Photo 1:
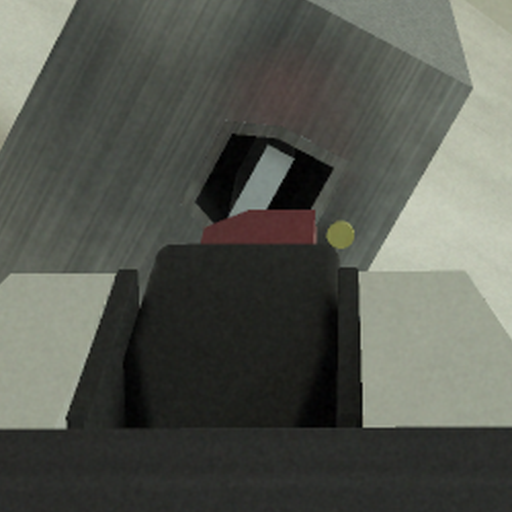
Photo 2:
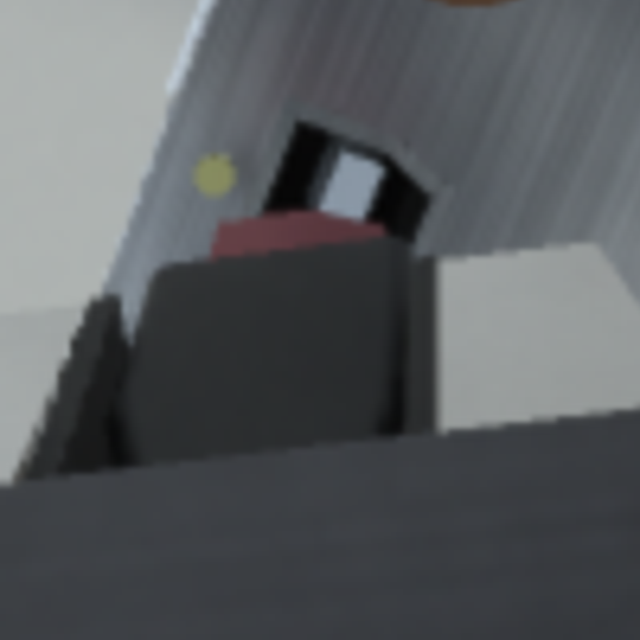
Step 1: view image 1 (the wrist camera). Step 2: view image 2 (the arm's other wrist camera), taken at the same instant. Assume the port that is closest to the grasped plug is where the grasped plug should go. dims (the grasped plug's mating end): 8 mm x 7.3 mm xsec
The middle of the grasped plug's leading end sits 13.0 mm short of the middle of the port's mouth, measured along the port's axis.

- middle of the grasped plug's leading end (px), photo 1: (261, 266)
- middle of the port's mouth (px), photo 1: (260, 192)
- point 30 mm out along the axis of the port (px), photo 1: (234, 356)
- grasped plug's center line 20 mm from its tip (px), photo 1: (241, 398)
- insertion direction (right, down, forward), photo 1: [0.03, -0.25, 0.97]
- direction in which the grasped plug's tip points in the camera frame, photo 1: [0.03, -0.26, 0.97]
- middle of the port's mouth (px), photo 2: (339, 221)
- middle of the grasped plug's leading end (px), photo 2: (312, 294)
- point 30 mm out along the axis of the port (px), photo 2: (313, 463)
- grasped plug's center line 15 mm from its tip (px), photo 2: (297, 419)
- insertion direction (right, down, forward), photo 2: [0.02, -0.23, 0.97]
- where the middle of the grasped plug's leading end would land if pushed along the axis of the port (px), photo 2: (323, 205)
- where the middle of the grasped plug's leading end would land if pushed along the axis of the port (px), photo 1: (269, 203)

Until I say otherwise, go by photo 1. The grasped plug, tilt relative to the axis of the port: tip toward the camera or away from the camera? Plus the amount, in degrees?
toward, 0.8 degrees

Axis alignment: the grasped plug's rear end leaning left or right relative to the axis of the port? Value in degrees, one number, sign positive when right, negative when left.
-0.3

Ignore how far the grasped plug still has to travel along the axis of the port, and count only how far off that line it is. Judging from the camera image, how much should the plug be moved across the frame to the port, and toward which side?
1 mm toward the left

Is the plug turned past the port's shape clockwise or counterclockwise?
counterclockwise

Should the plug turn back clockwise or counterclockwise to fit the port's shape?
clockwise

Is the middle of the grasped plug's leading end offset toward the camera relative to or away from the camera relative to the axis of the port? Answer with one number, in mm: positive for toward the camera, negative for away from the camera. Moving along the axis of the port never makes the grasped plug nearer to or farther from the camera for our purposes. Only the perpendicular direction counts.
-1

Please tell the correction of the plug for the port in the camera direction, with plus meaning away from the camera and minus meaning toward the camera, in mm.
-1 mm

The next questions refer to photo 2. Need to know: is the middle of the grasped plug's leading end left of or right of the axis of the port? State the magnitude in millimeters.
left, 1 mm

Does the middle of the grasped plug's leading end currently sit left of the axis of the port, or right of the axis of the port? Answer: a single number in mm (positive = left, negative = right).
1
